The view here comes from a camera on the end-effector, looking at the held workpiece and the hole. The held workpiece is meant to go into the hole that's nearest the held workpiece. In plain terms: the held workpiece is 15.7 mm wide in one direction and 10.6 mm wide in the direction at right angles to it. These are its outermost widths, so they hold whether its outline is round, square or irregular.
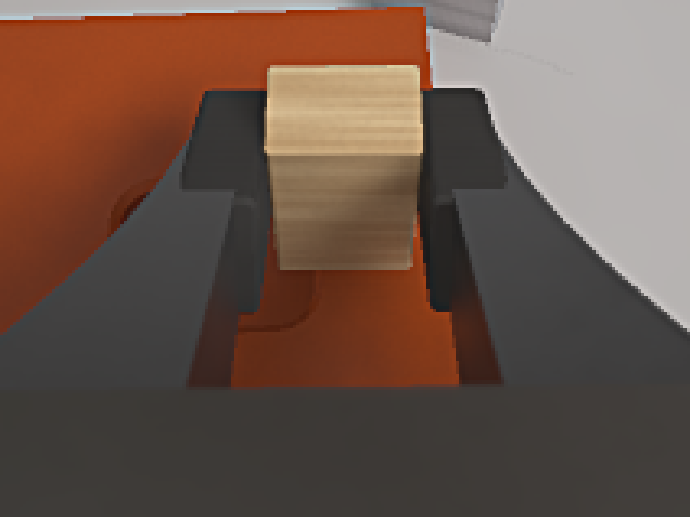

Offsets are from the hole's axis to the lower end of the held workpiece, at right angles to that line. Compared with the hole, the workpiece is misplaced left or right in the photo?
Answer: Right
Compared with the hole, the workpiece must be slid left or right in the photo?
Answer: Left
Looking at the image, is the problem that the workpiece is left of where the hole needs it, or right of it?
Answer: It's right of it.
